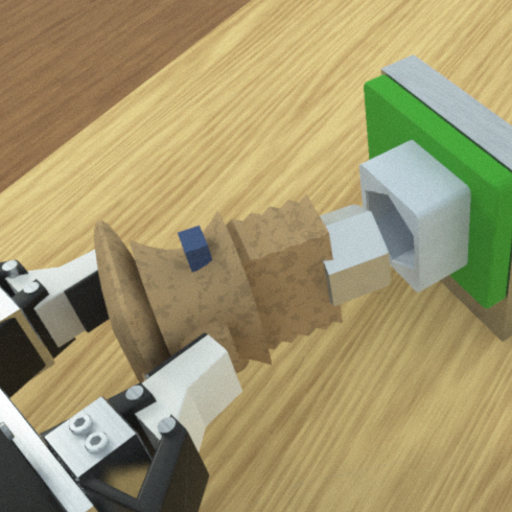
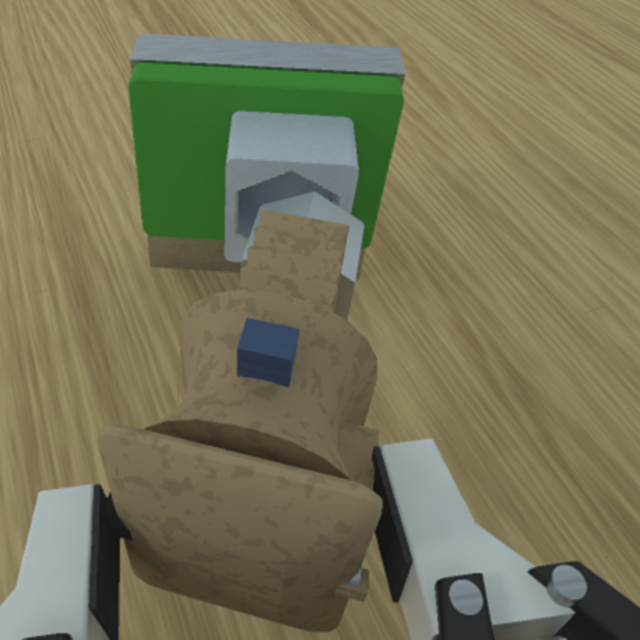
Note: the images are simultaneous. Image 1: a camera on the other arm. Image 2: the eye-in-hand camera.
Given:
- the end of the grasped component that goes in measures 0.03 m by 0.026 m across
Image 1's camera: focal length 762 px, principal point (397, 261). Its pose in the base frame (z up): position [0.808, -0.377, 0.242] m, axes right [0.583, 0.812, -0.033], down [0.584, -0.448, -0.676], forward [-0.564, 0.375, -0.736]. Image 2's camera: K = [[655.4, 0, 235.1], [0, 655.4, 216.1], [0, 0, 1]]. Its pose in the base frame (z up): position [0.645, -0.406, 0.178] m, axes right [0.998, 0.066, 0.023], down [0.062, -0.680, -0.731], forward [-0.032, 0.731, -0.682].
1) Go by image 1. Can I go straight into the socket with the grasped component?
Not yet. Tilt the grasped component's rear end 8.0° down in the image and 7.0° toward the camera, pivoting on its tip. Move the grasped component 2 mm up in the image and 7 mm away from the camera. Then push it straight in.
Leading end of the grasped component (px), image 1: (374, 243)
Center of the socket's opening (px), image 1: (389, 229)
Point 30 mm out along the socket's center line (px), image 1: (315, 269)
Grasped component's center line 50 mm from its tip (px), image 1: (228, 295)
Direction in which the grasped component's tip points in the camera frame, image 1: [0.90, -0.34, 0.26]
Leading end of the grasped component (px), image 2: (309, 233)
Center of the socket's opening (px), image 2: (287, 217)
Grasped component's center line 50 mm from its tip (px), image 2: (267, 402)
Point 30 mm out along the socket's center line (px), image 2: (286, 303)
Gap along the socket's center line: 10 mm
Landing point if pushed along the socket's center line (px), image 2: (309, 207)
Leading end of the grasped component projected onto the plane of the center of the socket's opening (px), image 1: (398, 230)
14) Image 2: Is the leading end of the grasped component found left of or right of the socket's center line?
Right
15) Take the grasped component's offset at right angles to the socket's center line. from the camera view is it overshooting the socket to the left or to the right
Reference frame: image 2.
to the right
